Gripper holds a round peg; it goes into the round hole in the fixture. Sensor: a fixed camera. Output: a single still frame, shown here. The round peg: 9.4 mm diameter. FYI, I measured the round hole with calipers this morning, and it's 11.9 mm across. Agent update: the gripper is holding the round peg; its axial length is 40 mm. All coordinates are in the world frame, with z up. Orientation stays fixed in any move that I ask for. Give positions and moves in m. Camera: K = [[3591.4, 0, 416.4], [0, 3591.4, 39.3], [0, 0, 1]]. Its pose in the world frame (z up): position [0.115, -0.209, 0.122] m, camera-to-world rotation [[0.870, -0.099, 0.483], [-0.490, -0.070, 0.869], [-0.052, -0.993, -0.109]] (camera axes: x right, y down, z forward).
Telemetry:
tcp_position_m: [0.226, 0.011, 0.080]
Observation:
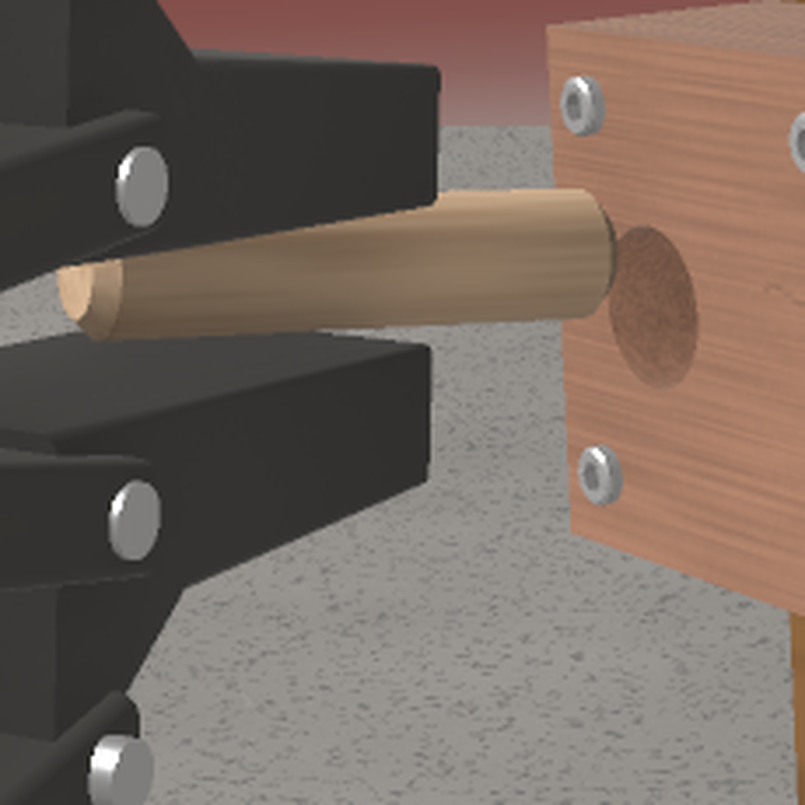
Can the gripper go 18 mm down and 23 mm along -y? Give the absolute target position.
[0.226, -0.012, 0.062]
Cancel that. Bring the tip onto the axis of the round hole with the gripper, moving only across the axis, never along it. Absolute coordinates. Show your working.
Now at [0.226, 0.011, 0.080]
Move by [0.000, -0.003, -0.004]
x: 0.226 + 0.000 = 0.226
y: 0.011 - 0.003 = 0.008
z: 0.080 - 0.004 = 0.076
So: [0.226, 0.008, 0.076]
